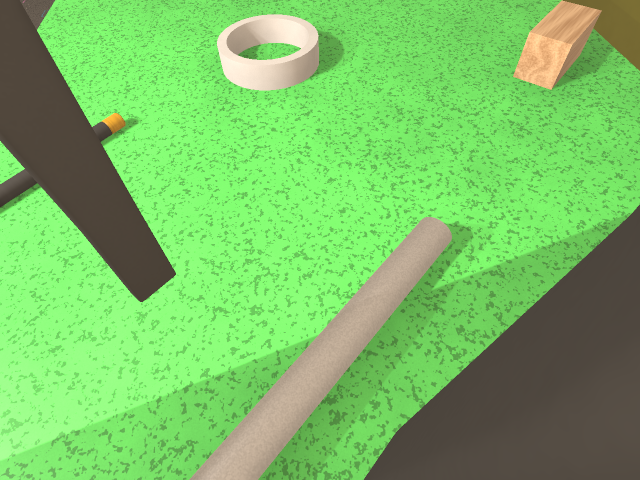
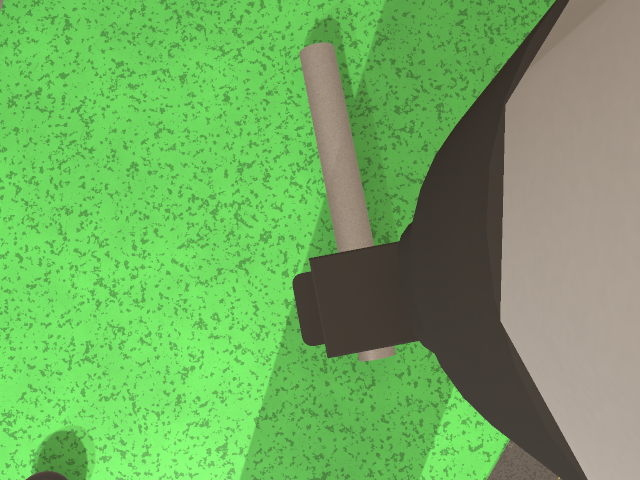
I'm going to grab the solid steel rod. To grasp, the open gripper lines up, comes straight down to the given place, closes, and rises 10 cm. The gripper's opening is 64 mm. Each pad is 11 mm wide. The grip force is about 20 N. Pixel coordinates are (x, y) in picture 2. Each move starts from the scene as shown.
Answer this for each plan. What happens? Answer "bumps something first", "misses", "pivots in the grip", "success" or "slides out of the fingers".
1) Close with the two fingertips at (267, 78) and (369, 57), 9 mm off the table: pivots in the grip
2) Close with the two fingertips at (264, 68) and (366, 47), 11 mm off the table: pivots in the grip
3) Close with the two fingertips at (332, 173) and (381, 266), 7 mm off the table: bumps something first
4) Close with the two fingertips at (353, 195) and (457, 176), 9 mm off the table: bumps something first
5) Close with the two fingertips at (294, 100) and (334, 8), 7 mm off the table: slides out of the fingers
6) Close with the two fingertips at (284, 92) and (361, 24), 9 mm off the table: pivots in the grip
